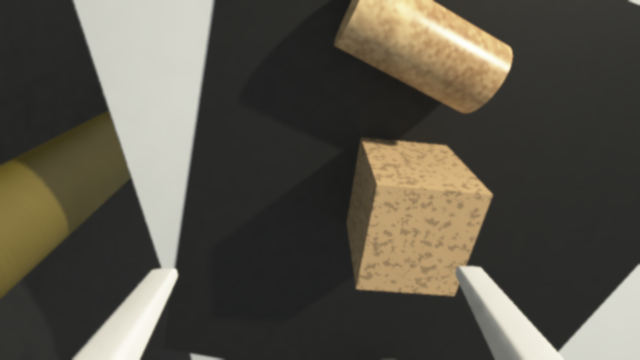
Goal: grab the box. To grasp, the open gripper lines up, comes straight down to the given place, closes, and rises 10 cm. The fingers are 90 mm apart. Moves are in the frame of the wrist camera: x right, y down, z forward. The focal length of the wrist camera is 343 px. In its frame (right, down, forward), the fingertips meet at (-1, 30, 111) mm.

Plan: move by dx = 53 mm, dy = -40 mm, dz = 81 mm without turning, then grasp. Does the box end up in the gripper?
No

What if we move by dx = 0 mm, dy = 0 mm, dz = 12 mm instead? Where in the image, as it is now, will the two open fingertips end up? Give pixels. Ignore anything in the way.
(190, 263) and (442, 262)

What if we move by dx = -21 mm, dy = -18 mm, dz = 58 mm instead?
(183, 203) and (366, 202)

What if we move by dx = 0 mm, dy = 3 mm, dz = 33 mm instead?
(210, 257) and (424, 256)

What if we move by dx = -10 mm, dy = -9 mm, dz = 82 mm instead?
(219, 217) and (380, 216)
